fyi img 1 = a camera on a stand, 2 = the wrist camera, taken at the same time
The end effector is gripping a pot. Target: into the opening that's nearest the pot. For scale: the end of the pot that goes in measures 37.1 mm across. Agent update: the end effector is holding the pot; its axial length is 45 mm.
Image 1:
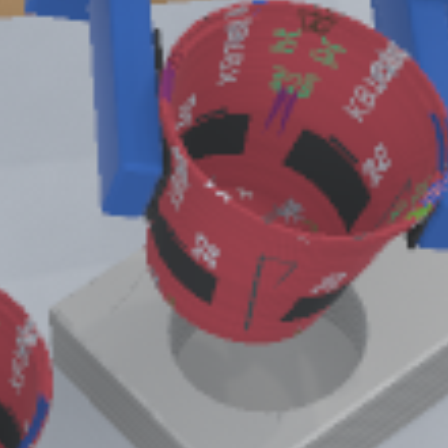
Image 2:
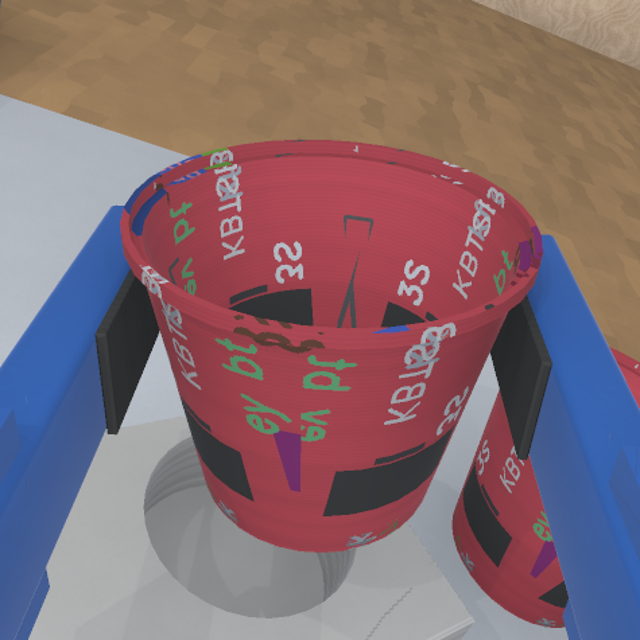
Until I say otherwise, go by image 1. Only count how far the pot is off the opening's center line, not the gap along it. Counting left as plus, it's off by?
5.5 mm

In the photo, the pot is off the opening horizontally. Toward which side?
The left side

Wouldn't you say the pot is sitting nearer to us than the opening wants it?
No

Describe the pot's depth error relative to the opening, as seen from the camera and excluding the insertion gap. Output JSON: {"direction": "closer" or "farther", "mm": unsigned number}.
{"direction": "farther", "mm": 1.5}

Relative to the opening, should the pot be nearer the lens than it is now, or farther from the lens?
Nearer

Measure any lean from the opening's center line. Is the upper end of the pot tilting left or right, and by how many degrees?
Right, 17 degrees
